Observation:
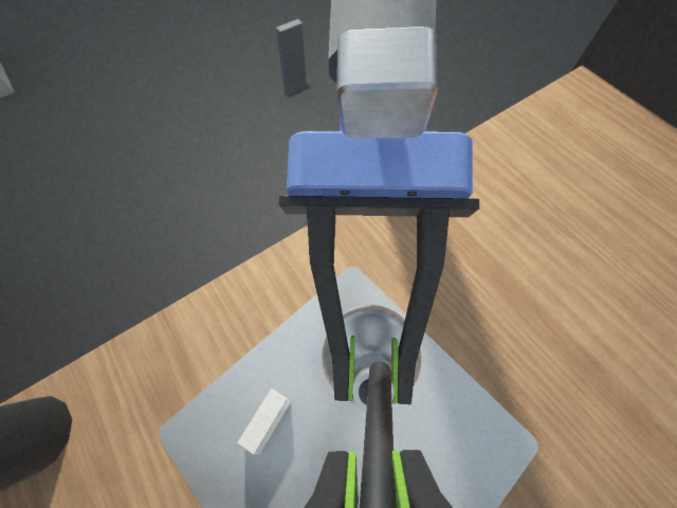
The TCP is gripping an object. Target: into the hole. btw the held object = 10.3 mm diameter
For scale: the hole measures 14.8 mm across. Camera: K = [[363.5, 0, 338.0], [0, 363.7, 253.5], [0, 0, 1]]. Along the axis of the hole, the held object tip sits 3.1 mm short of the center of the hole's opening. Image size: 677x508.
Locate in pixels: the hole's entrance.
[373, 392]
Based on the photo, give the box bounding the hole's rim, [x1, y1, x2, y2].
[358, 377, 388, 407]
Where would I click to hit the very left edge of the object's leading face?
[369, 371]
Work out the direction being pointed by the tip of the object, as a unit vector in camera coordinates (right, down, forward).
[0.12, -0.20, 0.97]
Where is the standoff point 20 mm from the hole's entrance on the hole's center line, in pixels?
[374, 411]
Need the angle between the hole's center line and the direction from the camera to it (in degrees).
23 degrees
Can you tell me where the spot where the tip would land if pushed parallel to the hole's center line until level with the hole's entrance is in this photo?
[379, 368]
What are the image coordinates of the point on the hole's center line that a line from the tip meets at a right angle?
[373, 395]
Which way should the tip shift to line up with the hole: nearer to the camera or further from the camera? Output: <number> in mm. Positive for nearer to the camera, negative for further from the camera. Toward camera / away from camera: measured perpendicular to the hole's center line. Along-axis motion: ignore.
-11.6
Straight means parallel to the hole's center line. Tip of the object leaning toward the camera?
Yes
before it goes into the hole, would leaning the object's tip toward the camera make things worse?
yes
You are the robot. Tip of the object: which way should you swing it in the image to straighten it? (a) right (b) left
b
